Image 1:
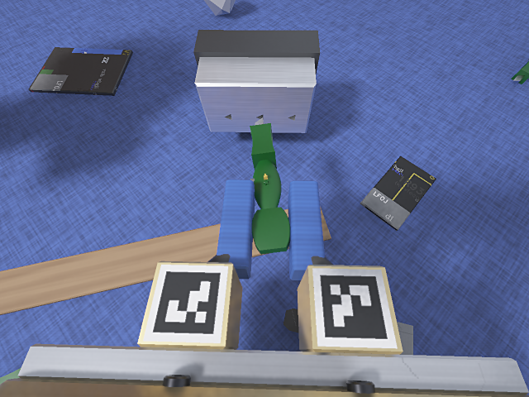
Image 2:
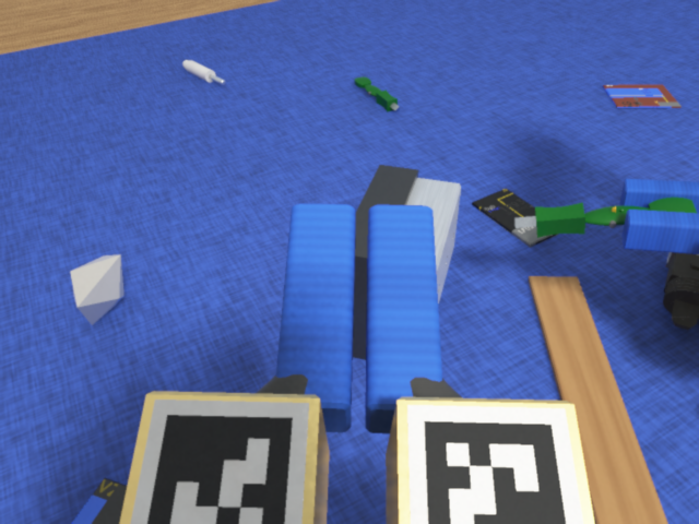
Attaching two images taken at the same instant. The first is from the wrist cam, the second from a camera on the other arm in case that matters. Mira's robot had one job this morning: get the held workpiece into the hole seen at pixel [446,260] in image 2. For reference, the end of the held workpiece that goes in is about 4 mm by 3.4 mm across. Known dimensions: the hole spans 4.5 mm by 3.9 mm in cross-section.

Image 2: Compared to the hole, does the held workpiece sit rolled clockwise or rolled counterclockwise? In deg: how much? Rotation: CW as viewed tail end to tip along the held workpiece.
Unclear from this view: probably between 14° clockwise and 20° counterclockwise. A closer look or another angle would help.
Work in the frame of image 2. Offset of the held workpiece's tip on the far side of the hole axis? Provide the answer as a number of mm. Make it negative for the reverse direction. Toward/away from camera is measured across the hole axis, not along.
-12.7
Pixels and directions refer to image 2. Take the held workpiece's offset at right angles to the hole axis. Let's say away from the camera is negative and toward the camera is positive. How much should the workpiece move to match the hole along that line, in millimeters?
-12.7 mm
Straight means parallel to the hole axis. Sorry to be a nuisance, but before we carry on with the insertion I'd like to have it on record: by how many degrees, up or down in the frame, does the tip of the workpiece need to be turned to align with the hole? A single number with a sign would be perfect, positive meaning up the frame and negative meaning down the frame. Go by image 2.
+14°
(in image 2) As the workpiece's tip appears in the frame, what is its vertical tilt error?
Tip tilted down
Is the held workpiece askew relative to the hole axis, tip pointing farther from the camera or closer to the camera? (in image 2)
farther
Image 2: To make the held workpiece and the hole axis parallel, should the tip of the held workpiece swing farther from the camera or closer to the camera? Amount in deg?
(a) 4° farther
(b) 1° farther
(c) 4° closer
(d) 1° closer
c
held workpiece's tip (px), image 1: (260, 121)
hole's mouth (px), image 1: (260, 117)
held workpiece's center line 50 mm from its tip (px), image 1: (270, 225)
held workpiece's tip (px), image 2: (515, 224)
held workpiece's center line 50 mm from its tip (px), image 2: (667, 211)
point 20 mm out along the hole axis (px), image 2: (497, 269)
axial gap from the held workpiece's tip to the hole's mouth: 23.2 mm
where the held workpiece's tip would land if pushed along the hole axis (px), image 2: (452, 214)
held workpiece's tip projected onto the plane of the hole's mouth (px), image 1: (262, 81)
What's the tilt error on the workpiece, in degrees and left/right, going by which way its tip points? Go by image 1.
5° left
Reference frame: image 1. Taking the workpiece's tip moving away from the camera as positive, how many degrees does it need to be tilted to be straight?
-13°
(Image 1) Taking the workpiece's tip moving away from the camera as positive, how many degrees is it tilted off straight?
13°
